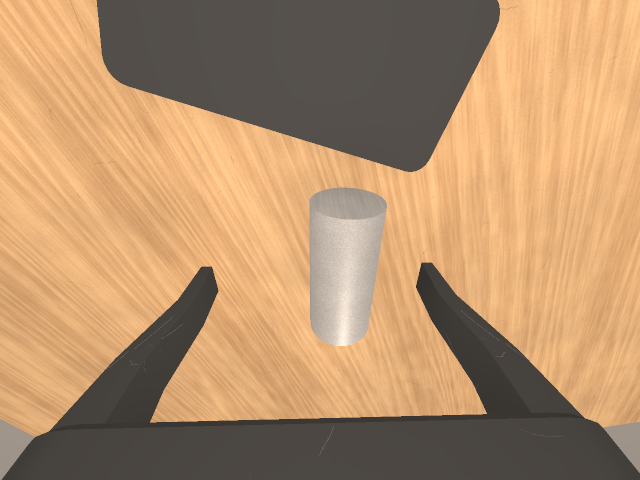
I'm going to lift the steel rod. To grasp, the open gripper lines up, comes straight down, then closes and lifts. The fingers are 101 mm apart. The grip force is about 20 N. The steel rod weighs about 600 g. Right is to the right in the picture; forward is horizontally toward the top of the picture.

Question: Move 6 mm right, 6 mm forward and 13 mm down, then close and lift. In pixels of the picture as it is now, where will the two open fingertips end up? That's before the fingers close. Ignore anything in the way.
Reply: (231, 253) and (423, 250)

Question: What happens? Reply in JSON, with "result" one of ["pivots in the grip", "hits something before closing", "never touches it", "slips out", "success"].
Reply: {"result": "success"}

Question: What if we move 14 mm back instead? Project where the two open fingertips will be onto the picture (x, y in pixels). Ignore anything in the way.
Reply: (220, 299) and (413, 295)

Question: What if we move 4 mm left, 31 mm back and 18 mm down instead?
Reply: (228, 298) and (393, 295)

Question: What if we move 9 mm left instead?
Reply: (198, 279) and (401, 275)

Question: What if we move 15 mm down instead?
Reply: (223, 260) and (409, 257)
